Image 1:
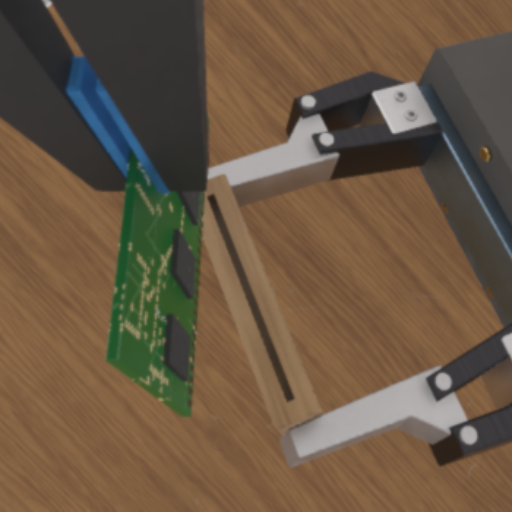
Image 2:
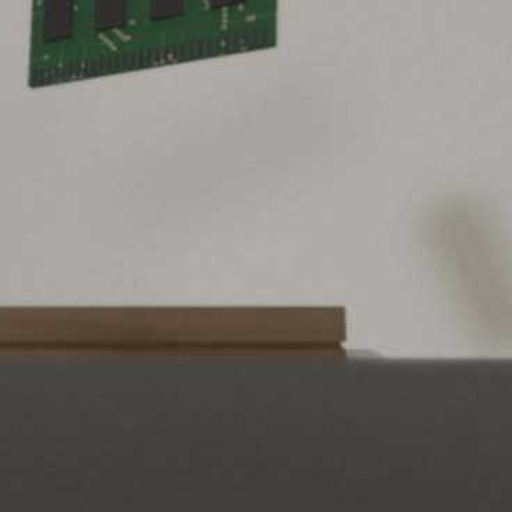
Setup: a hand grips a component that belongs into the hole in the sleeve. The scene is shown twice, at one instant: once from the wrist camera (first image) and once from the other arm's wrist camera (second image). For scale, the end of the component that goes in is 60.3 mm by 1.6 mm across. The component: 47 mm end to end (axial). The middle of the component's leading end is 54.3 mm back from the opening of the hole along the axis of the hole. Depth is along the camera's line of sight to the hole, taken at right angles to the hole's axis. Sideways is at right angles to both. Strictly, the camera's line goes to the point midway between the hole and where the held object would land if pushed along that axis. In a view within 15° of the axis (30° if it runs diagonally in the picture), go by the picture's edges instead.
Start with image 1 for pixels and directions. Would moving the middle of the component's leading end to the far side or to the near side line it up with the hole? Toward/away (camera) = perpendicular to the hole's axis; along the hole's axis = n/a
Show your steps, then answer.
Image 1: leading end at (197, 255), hole at (248, 291)
Image 2: leading end at (142, 68), hole at (166, 309)
Let g be the gap along the axis, d the offset away from image 1's camera, and s the offset to the right in image 1
s ≈ -6.0 mm
In image 1 it looks 10.8 mm out along the axis: 0.29 g + 0.96 d + 0.05 s = 10.8
In image 2 it looks 53.3 mm out along the axis: 0.99 g - 0.01 d + 0.11 s = 53.3
Solving: g = 54.5 mm, d = -4.9 mm
Answer: far side
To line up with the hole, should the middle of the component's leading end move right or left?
right
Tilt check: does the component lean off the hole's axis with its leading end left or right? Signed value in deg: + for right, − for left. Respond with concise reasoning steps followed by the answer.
Leading end at (197, 255)
20 mm back along its center line: (176, 214)
If it were straight, that would be at (175, 218)
The difference has a component of 2.8 px right
At about 6.04 px/mm, that's 2.8 / 6.04 = 0.5 mm
Its tail end leans asin(0.5 / 20) = 1° that way, so its leading end points left
Answer: -1
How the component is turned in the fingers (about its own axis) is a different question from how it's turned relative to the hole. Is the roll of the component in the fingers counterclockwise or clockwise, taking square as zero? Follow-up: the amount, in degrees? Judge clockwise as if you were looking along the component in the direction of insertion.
counterclockwise, 2°
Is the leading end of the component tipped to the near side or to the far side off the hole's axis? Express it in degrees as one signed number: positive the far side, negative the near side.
-2
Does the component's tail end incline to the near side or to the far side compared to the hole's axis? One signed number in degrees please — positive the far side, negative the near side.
2
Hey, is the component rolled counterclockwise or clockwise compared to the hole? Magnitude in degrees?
clockwise, 22°
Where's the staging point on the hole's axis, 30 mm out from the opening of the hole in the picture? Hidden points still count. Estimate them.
(231, 257)
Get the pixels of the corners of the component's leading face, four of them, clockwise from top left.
(201, 125), (209, 125), (191, 411), (182, 411)
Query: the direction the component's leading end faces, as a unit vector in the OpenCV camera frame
[-0.01, 0.46, 0.89]
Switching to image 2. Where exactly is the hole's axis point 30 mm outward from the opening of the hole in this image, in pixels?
(167, 167)
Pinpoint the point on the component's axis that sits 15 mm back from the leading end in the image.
(145, 3)
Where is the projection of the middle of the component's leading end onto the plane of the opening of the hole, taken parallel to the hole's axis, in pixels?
(141, 312)
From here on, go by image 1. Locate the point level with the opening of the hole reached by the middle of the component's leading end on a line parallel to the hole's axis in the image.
(236, 318)
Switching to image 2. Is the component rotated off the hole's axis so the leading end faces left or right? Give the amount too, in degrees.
left, 2°
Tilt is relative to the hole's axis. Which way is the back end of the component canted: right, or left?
It's canted right.
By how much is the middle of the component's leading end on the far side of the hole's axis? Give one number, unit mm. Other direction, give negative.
5.6
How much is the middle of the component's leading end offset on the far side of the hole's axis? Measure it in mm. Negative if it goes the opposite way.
5.6
